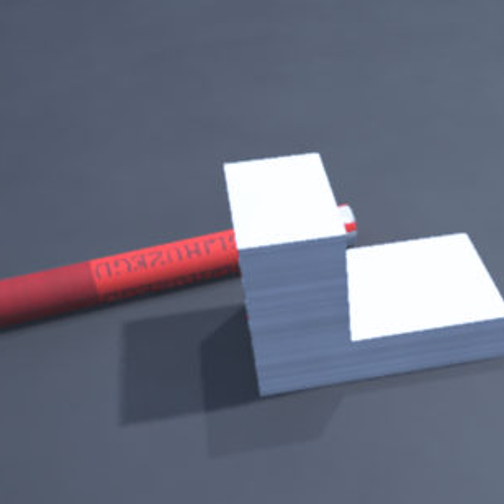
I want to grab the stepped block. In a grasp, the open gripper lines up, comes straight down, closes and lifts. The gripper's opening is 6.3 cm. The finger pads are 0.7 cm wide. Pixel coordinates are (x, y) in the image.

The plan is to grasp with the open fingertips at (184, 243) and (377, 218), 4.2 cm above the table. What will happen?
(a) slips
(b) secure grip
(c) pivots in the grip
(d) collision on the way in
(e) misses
b
